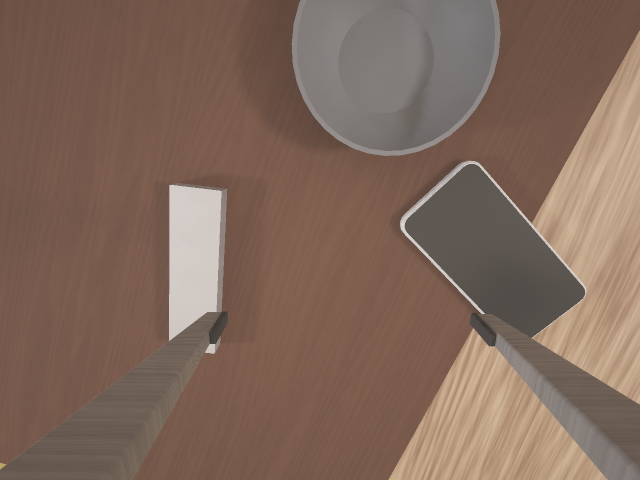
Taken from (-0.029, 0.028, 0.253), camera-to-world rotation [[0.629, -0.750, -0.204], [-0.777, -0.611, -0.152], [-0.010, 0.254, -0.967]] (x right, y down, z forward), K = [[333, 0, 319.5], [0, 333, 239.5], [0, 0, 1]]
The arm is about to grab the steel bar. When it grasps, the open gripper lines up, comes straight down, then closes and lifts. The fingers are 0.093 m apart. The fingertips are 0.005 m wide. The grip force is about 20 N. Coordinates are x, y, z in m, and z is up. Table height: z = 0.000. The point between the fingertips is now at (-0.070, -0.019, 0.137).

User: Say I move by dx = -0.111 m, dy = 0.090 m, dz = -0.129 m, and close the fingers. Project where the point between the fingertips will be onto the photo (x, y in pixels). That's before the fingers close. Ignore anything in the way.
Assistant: (157, 271)

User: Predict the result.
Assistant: A finger hits the steel bar on the way in.
